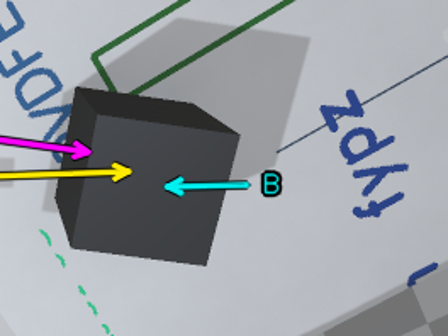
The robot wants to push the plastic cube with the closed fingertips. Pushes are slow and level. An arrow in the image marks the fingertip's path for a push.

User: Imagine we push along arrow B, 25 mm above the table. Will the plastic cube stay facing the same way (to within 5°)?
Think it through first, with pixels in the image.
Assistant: The push goes from [246, 184] to [167, 186].
In the image, it goes mostly left.
The center of mass is at [136, 170].
The push's line passes below the center of mass.
Pushing left, below the center of mass, turns it clockwise.
Answer: No.
